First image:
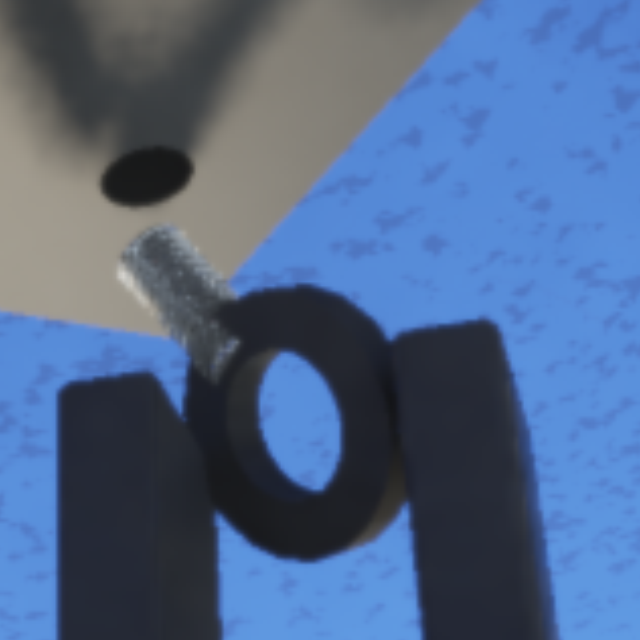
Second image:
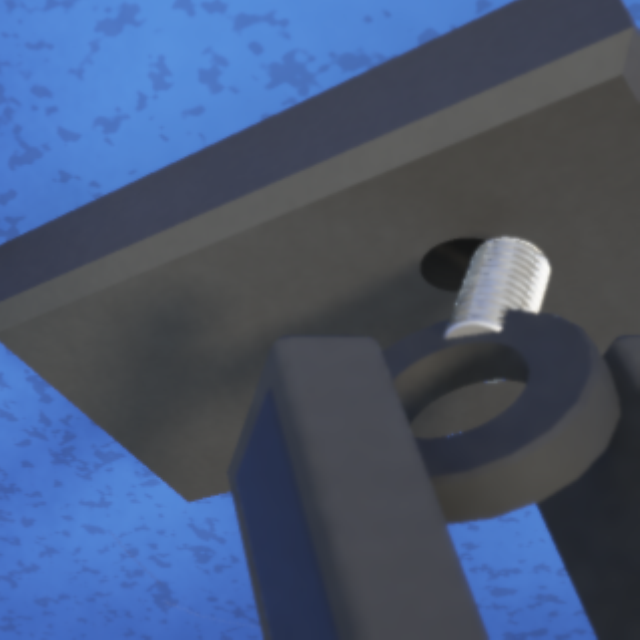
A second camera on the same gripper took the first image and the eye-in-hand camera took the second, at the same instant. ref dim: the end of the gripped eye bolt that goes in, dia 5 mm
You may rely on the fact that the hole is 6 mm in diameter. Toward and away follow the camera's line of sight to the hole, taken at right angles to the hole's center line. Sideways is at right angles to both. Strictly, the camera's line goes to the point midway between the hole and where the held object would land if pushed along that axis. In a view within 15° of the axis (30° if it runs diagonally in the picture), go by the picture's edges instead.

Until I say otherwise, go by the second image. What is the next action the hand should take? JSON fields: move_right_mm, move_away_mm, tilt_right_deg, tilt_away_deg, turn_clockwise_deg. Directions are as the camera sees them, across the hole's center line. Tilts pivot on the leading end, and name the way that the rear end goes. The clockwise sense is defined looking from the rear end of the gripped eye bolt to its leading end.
{"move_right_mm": -3.1, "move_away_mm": 2.4, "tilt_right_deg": 17, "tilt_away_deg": 16, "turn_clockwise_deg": 0}
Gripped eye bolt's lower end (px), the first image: (146, 251)
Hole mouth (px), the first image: (146, 177)
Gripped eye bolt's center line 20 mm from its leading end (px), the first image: (347, 476)
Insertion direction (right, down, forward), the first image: [-0.19, -0.76, 0.63]
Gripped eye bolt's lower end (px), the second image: (511, 264)
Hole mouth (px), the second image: (463, 265)
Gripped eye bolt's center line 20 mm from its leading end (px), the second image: (445, 460)
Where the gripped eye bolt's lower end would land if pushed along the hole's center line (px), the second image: (503, 236)
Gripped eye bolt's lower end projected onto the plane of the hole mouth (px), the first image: (137, 216)

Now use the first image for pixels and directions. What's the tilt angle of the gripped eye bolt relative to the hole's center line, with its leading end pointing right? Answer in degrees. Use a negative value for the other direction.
-24

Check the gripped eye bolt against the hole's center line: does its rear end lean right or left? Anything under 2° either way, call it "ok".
Right
